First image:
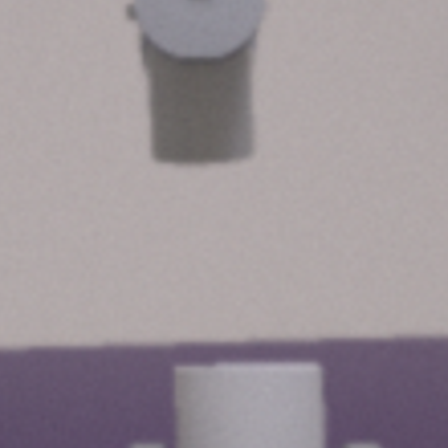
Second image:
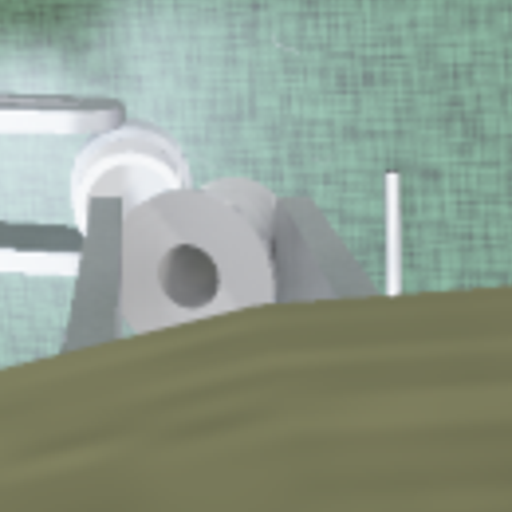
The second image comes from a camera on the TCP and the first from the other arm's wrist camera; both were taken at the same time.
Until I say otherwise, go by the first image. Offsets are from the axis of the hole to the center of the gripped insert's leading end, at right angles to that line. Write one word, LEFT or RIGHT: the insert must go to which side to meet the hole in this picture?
RIGHT
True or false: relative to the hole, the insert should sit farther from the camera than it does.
False
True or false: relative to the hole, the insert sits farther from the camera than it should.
True
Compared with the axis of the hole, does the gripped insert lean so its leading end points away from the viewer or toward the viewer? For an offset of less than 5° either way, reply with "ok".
away
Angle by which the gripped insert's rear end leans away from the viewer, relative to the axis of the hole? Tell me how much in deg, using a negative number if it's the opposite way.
-21
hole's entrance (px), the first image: (248, 366)
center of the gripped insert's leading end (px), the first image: (203, 155)
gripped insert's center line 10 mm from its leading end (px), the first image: (200, 86)
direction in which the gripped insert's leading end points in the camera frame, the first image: [0.05, 0.98, 0.20]
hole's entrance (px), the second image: (130, 208)
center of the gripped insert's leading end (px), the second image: (238, 231)
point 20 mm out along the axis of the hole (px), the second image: (130, 244)
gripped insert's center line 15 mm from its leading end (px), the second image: (205, 260)
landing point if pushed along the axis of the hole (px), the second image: (219, 177)
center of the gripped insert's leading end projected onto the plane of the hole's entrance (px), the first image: (206, 368)
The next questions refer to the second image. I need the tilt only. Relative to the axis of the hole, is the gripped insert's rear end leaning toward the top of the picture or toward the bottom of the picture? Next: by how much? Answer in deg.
1° up
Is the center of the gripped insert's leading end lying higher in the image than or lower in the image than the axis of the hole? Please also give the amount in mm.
5 mm higher
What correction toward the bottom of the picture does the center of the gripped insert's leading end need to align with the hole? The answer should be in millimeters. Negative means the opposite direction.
5
